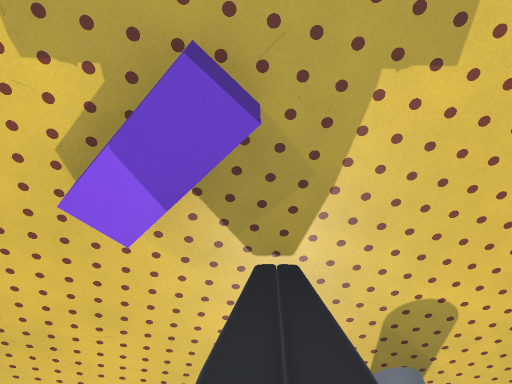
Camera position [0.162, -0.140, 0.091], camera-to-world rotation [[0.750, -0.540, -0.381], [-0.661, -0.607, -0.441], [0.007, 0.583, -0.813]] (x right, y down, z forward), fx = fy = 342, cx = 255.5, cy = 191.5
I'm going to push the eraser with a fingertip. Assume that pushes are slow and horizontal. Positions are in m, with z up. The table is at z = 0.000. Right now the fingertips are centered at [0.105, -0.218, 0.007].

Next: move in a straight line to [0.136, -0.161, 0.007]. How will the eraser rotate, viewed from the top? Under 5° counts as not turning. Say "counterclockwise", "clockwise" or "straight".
counterclockwise
